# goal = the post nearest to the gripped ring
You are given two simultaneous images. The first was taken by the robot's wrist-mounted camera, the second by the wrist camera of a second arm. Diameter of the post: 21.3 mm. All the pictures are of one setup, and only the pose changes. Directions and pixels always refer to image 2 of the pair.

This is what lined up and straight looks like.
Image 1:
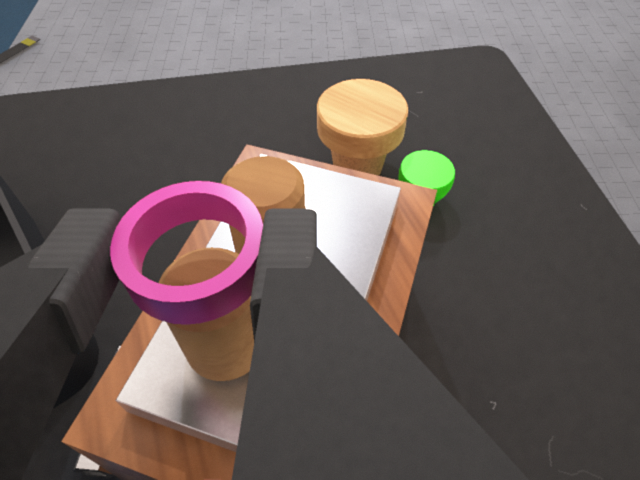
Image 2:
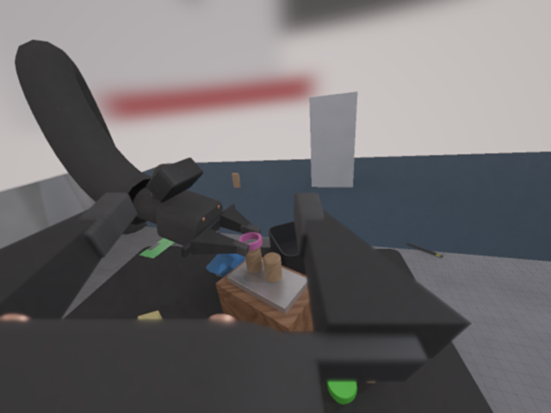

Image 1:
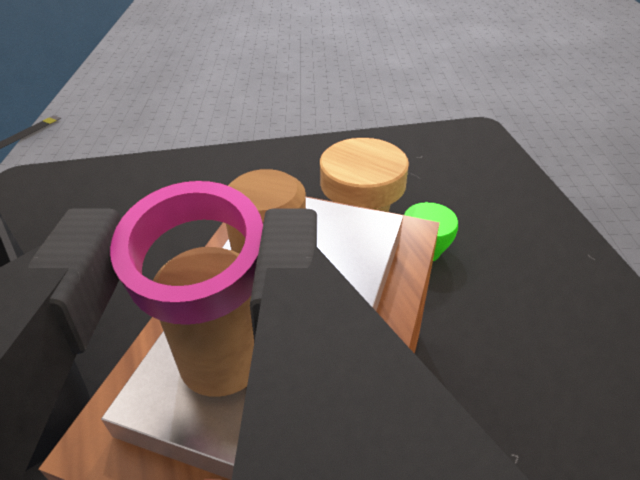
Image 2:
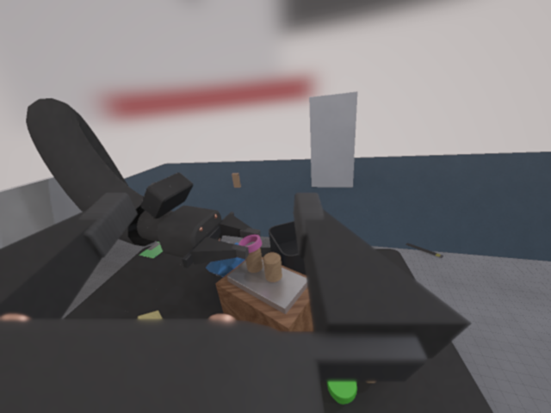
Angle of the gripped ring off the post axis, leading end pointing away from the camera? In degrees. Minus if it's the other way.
-5

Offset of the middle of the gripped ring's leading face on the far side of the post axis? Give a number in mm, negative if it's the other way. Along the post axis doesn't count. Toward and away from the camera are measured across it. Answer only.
0.1

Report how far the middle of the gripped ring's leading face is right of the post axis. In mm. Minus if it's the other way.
-0.1
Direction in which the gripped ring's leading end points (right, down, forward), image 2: [0.29, 0.89, 0.35]
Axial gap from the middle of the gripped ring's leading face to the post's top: 4.0 mm

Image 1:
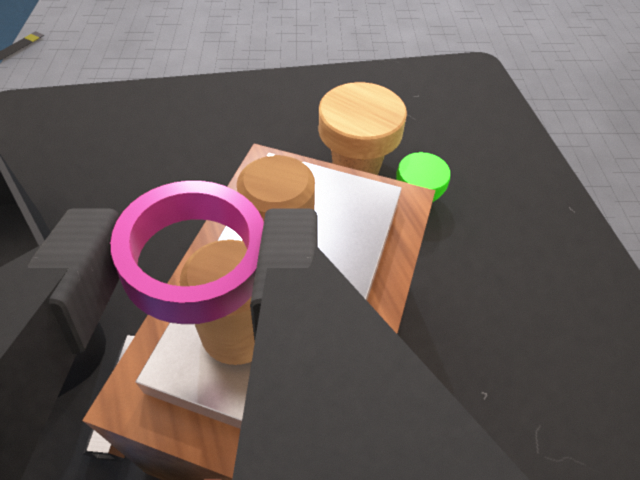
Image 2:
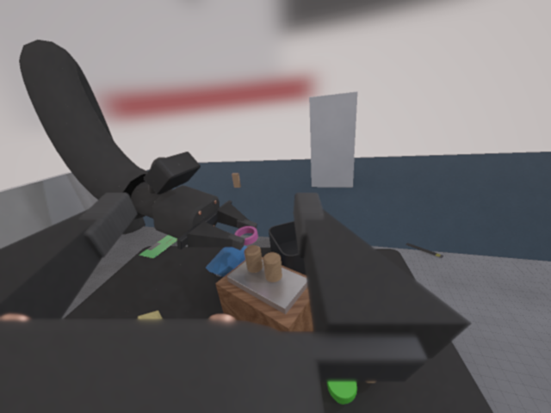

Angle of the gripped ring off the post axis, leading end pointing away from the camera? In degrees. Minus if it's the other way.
5

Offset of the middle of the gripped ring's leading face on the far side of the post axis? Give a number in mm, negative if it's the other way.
6.4

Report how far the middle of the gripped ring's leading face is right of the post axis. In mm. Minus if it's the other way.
-3.8
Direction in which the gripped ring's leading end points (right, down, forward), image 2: [0.14, 0.86, 0.50]
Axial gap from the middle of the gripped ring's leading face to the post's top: 13.3 mm
